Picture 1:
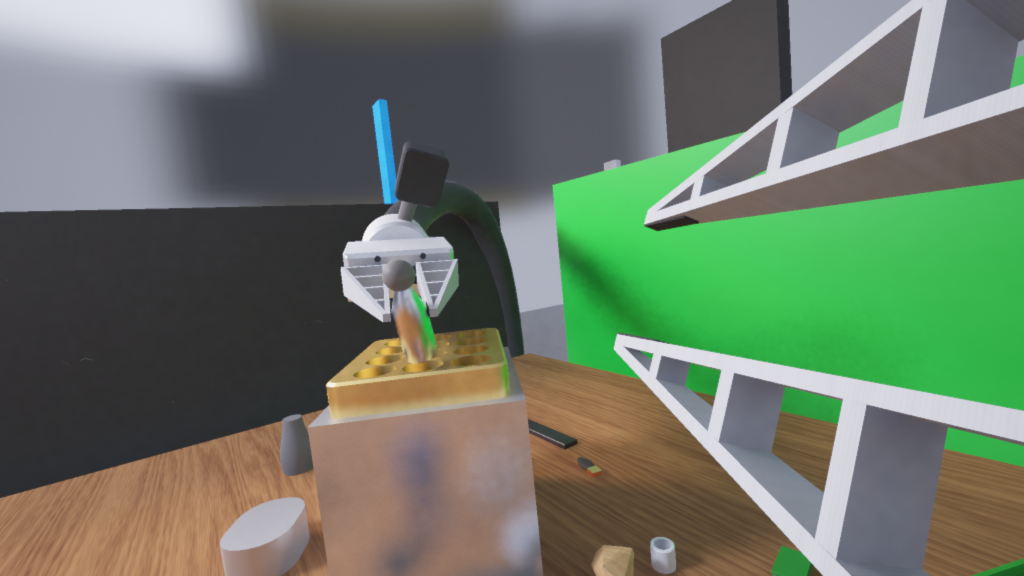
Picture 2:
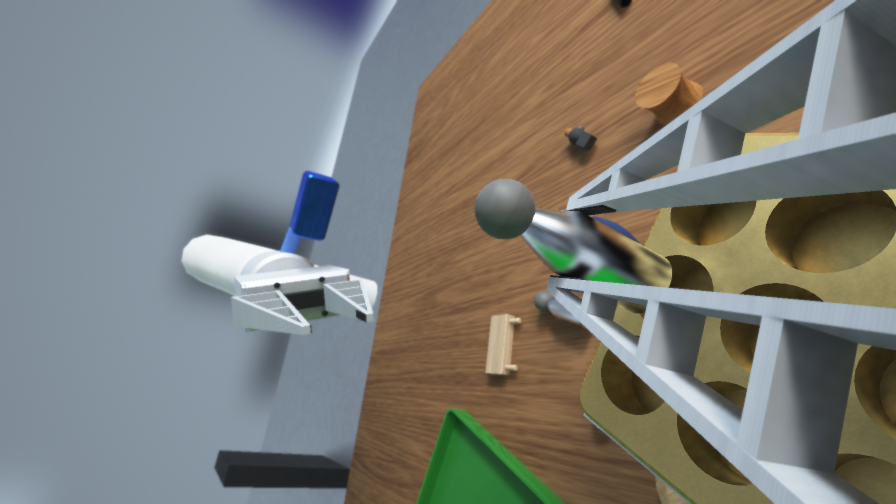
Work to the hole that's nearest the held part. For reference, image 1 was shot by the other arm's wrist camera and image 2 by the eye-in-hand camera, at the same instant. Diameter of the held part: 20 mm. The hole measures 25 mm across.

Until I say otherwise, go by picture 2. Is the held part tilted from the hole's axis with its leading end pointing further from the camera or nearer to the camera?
Nearer

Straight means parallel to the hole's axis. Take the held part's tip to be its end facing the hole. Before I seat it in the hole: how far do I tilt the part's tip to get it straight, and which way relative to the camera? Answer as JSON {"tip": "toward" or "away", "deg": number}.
{"tip": "away", "deg": 20}

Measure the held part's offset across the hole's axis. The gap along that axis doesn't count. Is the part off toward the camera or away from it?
away

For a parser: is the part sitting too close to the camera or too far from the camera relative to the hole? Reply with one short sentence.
It is too far from the camera.
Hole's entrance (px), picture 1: (422, 365)
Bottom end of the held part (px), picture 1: (421, 354)
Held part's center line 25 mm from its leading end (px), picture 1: (411, 318)
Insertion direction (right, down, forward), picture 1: [0.10, 0.99, 0.09]
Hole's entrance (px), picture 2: (671, 292)
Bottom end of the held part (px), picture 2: (647, 285)
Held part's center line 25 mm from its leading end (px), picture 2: (582, 250)
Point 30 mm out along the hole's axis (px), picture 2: (611, 266)
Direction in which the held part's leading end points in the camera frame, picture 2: [0.88, 0.44, 0.16]
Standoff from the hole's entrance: 8.0 mm
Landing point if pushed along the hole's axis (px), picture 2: (661, 291)
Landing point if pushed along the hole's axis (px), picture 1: (423, 367)

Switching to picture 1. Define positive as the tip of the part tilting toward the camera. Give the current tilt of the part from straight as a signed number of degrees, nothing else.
-19

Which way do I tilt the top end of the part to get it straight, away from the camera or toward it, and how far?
Away from the camera, 19 degrees
